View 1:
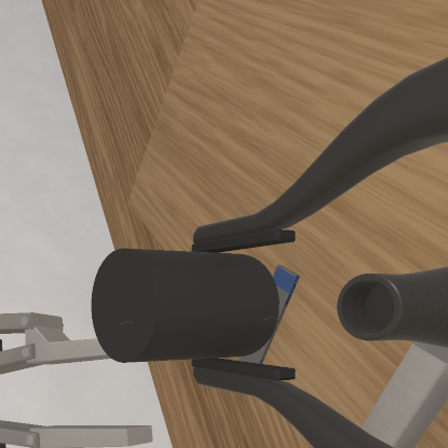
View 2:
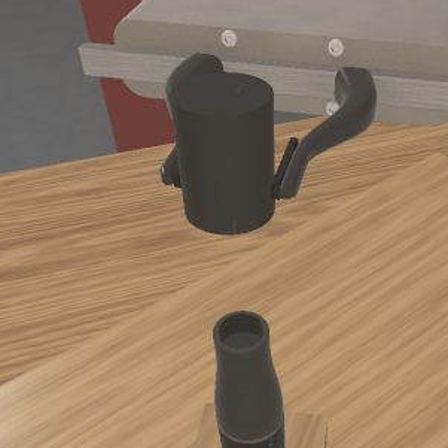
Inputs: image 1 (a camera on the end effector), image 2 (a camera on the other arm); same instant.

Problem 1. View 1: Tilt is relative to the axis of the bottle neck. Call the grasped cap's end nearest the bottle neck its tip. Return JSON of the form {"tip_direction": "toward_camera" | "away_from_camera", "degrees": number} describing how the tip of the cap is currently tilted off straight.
{"tip_direction": "away_from_camera", "degrees": 5}
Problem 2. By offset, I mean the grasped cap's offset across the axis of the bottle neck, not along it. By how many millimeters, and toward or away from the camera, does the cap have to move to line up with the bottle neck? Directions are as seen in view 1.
3 mm away from the camera.
